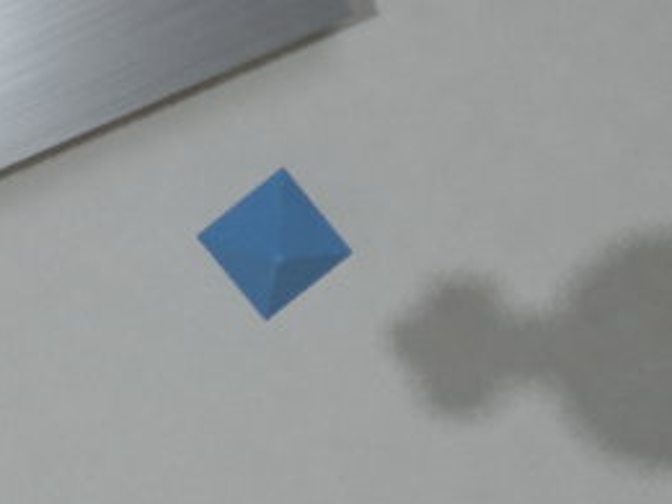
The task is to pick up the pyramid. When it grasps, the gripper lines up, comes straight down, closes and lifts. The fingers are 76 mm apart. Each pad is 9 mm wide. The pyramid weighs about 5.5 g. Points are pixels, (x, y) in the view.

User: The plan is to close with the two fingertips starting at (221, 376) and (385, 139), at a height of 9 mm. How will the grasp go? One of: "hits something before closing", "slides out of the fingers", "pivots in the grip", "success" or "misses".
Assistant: slides out of the fingers
